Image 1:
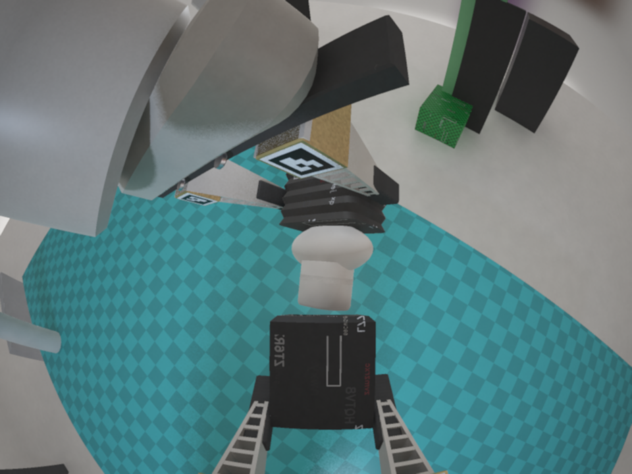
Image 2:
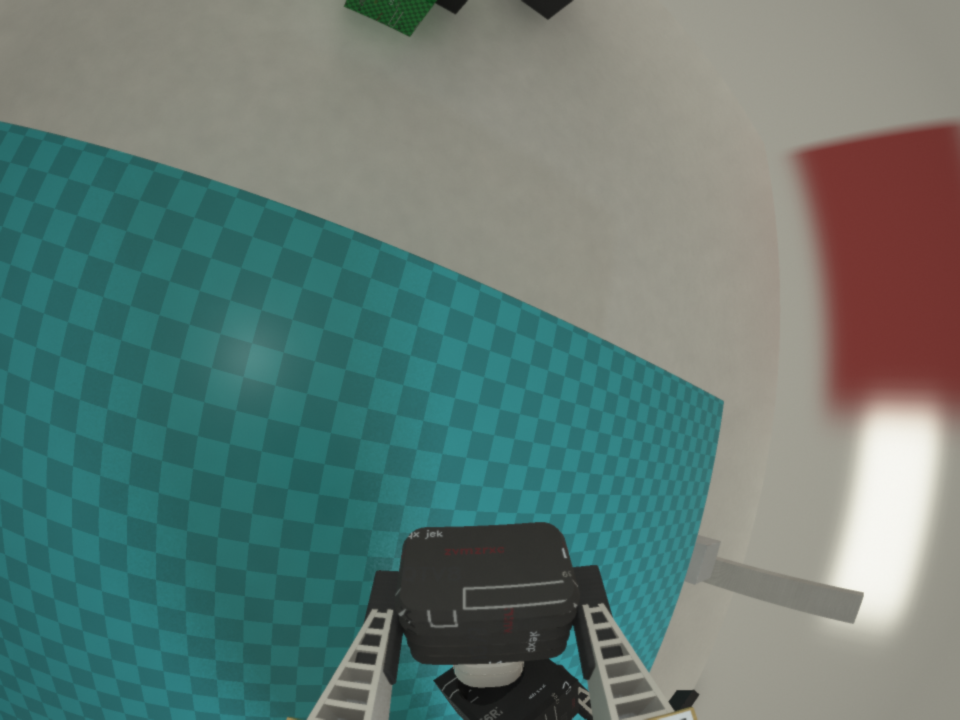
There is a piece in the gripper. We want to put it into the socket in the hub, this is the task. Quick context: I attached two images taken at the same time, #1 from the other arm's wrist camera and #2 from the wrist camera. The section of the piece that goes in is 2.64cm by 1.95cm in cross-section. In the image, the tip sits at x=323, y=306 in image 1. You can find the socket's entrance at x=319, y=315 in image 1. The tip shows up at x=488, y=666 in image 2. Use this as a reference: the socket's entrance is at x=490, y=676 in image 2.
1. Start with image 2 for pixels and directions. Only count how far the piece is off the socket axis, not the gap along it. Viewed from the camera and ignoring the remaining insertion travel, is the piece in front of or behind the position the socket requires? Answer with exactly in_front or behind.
behind
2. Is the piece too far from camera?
Yes
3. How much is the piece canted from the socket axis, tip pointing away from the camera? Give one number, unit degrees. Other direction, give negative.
5
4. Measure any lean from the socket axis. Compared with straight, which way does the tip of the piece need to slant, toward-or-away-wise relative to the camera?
Toward the camera
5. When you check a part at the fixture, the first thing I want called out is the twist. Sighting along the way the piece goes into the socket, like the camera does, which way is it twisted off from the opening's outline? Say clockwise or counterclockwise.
clockwise
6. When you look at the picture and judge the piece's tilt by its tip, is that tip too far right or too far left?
The tip is too far left.
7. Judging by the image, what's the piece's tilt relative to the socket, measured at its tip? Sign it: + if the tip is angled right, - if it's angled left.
-8°
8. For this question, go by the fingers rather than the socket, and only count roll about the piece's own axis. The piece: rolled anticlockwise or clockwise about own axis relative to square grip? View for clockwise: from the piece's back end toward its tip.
anticlockwise
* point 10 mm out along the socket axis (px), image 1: x=319, y=294
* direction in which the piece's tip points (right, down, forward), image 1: [-0.10, 0.98, -0.14]
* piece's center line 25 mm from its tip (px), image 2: x=487, y=638
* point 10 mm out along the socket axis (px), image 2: x=485, y=666
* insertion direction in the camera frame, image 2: [0.18, 0.93, 0.33]
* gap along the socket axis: 4 mm
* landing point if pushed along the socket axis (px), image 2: x=490, y=670
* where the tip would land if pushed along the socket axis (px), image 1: x=323, y=315
